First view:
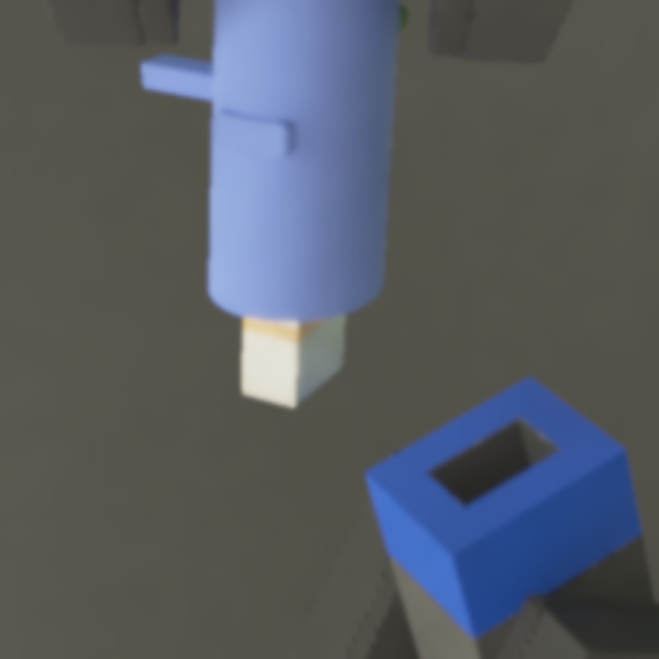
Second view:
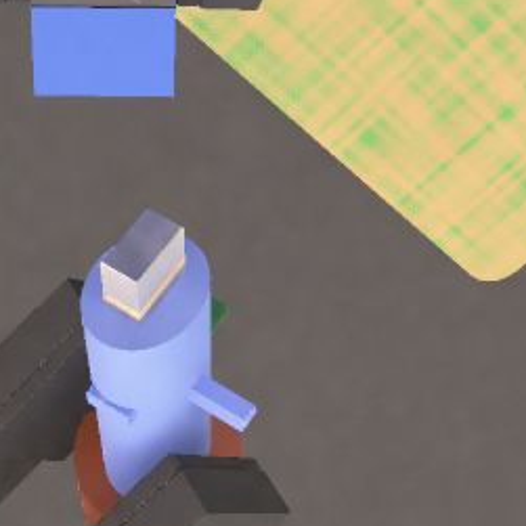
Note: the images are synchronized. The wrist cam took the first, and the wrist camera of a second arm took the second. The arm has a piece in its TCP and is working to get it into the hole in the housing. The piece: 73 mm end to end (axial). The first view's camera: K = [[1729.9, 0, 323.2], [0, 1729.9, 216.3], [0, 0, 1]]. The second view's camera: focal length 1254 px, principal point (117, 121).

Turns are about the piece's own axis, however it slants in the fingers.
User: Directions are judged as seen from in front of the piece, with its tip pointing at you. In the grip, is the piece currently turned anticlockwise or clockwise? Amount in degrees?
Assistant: 27° anticlockwise
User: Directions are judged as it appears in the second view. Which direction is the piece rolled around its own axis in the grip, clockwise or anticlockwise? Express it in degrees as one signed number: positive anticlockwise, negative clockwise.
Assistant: 27
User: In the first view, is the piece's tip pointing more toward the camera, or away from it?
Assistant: Away
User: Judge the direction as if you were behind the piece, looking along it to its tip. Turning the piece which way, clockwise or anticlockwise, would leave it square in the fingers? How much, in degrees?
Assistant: 27° anticlockwise
